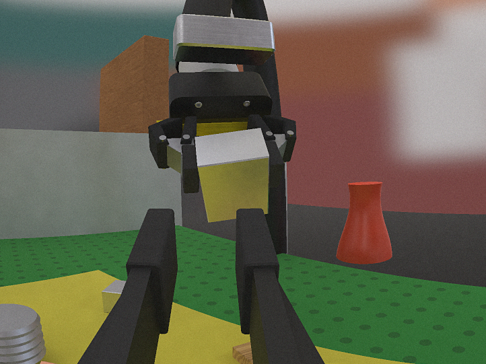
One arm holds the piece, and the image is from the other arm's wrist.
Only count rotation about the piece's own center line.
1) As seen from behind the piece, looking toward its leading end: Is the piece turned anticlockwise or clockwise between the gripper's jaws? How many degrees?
9° clockwise

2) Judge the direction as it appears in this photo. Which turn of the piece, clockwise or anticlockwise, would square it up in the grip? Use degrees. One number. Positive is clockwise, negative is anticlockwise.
9

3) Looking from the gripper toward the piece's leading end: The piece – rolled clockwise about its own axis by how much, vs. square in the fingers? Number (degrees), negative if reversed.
9

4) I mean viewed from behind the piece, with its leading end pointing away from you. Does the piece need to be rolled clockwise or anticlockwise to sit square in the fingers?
Anticlockwise
